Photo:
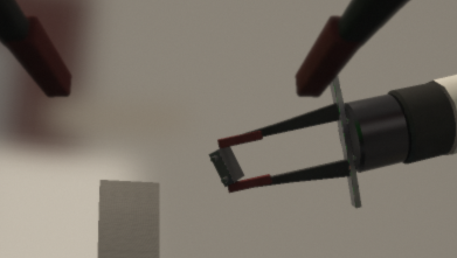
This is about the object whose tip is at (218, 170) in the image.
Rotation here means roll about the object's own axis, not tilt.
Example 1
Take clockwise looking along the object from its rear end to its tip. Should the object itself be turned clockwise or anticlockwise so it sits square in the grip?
Anticlockwise

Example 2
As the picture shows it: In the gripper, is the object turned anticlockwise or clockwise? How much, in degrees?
Anticlockwise, 16°

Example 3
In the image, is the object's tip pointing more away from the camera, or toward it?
Toward
